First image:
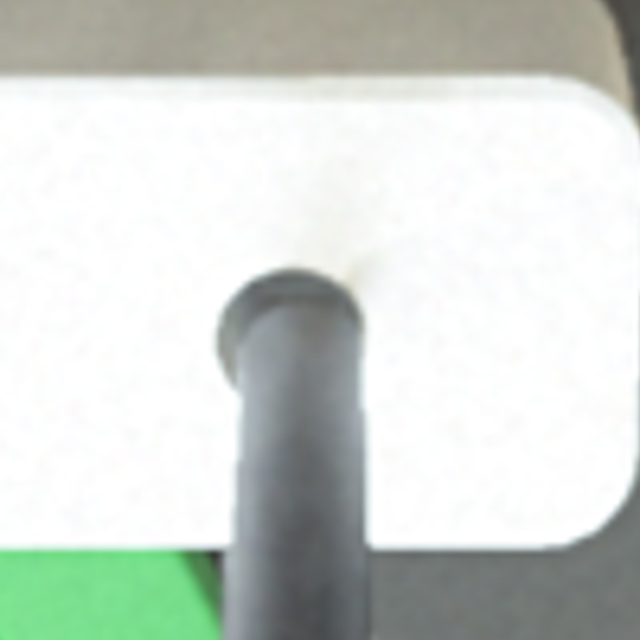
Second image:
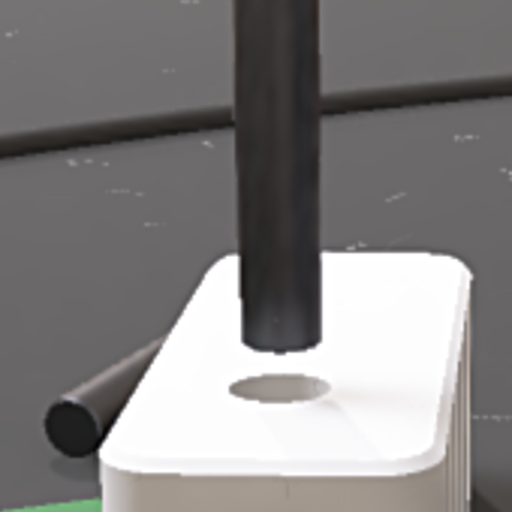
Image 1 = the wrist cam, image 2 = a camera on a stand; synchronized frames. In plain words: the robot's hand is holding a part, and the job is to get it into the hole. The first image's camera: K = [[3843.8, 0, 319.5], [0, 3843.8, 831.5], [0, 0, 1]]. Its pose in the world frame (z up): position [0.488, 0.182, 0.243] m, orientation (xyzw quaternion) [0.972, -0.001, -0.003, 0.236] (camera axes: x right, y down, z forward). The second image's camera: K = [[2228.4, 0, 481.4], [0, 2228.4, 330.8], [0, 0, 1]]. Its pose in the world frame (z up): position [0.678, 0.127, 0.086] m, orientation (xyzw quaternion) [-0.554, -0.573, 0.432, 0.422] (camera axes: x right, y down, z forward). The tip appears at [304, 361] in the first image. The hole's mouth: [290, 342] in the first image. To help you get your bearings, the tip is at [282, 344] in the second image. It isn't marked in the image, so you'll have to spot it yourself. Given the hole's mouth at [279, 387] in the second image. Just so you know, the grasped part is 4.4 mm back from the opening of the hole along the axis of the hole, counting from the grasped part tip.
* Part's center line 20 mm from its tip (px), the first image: [300, 491]
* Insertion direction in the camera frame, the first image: [0.01, -0.46, 0.89]
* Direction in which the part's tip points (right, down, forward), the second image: [0.00, 0.96, 0.27]
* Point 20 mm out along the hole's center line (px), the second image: [274, 172]
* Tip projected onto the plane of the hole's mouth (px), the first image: [304, 336]
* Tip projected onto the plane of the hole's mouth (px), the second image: [283, 390]
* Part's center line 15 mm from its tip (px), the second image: [278, 181]
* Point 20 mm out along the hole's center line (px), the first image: [286, 468]

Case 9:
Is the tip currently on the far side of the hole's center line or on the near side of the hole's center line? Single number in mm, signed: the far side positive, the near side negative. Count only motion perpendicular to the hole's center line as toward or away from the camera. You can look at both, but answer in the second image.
-0.9

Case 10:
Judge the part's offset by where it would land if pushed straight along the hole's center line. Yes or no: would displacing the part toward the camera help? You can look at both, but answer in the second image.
No
